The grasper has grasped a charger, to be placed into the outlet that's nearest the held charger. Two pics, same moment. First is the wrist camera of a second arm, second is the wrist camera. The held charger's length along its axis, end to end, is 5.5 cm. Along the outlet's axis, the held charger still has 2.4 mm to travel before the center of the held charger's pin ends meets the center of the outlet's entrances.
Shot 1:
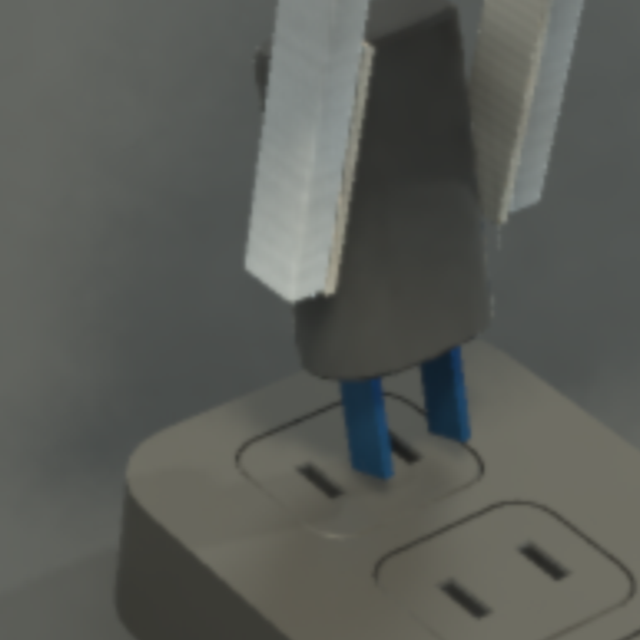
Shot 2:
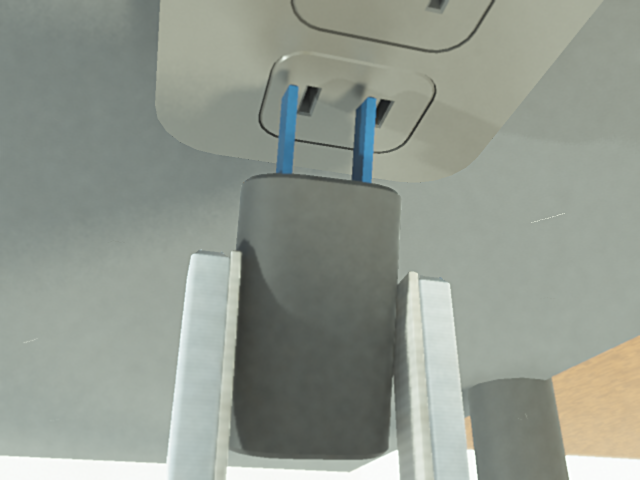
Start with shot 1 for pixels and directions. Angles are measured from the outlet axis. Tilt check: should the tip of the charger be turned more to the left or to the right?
left
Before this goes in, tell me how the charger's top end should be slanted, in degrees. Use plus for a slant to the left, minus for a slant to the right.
-16.7°
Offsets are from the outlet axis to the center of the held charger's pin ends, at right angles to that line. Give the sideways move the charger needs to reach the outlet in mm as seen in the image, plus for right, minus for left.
-6 mm
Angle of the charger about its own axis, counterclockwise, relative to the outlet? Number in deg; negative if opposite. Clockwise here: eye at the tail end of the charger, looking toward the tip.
0.0
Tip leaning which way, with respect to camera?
Toward the camera.
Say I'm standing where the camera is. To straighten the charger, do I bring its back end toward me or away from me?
Toward
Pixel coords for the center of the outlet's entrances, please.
(359, 462)
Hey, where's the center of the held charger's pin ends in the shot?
(411, 456)
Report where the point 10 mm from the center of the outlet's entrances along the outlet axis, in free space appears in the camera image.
(370, 400)
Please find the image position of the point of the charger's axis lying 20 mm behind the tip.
(392, 307)
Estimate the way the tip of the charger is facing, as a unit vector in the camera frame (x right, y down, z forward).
[0.23, 0.86, 0.45]
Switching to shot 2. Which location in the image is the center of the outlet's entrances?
(344, 107)
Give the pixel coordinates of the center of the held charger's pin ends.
(328, 96)
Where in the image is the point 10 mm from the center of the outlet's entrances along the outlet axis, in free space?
(346, 155)
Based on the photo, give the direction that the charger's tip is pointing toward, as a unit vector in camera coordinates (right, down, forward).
[0.07, -0.99, 0.13]
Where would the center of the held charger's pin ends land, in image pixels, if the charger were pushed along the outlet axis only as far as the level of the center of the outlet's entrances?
(328, 85)
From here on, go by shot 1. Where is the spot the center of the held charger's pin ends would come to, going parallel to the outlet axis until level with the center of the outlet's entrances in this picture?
(408, 470)
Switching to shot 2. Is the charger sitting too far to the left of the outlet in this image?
Yes
